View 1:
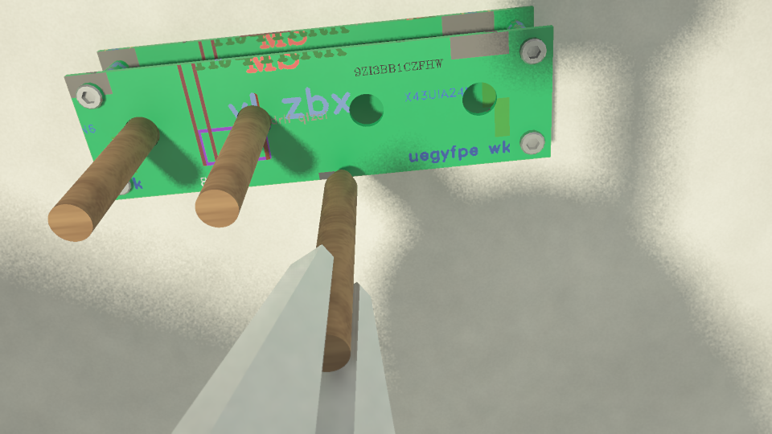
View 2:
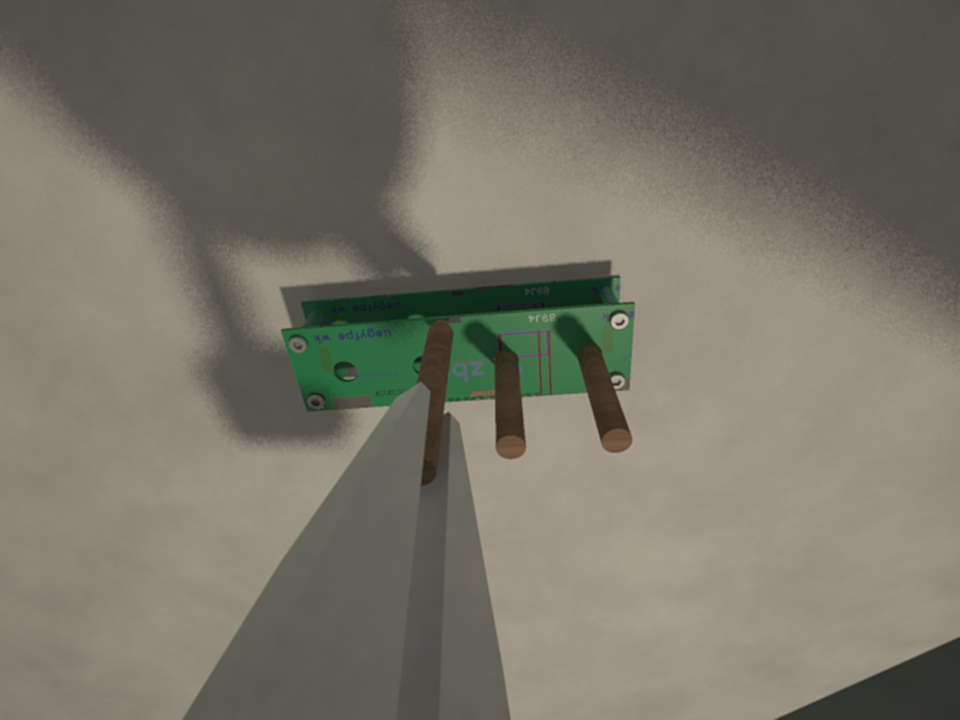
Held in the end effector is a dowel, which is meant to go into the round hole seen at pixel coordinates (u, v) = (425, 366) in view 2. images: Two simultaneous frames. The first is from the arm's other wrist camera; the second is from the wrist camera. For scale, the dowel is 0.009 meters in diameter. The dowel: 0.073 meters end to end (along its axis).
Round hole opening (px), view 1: (366, 110)
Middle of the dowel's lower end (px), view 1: (341, 178)
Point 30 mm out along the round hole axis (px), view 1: (365, 156)
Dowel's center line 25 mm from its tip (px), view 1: (337, 223)
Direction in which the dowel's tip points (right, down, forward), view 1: [-0.03, -0.49, 0.87]
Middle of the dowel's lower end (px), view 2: (441, 326)
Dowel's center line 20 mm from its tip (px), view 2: (436, 356)
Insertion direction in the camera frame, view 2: [0.02, -0.52, 0.85]
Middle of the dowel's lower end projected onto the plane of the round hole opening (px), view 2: (442, 322)
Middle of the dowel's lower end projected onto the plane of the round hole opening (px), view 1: (342, 173)
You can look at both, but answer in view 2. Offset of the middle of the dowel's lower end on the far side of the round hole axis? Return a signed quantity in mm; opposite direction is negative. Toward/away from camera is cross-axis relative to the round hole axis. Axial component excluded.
-19.6
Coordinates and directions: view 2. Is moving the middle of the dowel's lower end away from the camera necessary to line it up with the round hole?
Yes
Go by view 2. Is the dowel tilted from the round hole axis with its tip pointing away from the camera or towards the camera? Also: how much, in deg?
0°
